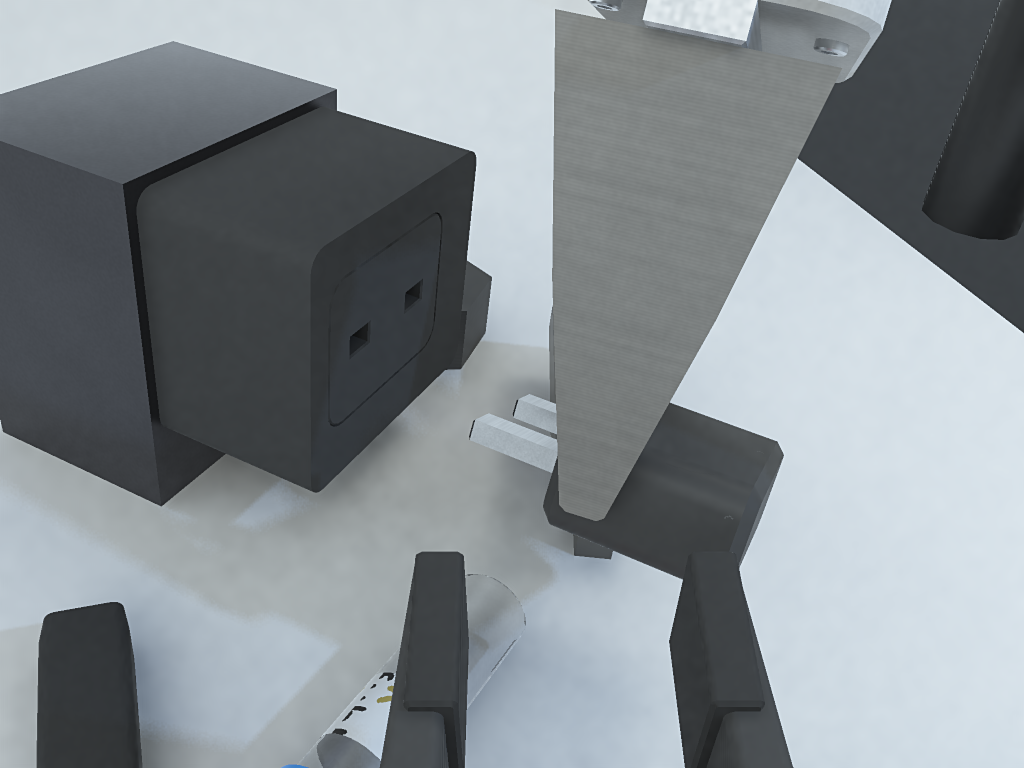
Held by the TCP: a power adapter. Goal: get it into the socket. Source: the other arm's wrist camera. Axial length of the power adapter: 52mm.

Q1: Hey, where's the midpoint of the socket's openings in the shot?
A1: (387, 317)
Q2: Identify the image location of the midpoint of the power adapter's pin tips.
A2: (499, 414)
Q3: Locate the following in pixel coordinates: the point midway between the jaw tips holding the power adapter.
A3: (607, 472)
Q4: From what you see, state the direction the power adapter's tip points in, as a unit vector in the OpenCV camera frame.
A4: [-0.90, -0.33, 0.29]
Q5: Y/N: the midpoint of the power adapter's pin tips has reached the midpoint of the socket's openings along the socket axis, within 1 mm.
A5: No
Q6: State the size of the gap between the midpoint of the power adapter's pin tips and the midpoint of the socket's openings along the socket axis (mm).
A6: 35.4
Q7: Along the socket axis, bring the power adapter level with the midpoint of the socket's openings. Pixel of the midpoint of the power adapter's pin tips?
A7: (343, 354)
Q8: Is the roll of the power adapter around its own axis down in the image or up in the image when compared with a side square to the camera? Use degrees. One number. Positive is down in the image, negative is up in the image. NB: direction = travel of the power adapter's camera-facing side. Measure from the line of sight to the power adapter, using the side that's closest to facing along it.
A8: +18
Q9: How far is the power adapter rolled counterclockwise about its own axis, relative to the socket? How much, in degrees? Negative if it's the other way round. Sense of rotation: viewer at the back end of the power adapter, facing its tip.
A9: -21
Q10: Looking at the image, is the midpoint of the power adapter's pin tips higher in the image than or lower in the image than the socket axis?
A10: Lower
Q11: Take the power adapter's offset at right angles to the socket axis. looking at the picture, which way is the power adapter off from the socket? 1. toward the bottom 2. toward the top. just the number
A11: 1
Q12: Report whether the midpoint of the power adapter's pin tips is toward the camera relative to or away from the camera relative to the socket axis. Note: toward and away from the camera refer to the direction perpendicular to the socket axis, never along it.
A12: Toward
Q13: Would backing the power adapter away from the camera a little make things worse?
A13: No
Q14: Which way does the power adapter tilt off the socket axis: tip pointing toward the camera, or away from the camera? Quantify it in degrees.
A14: 0°
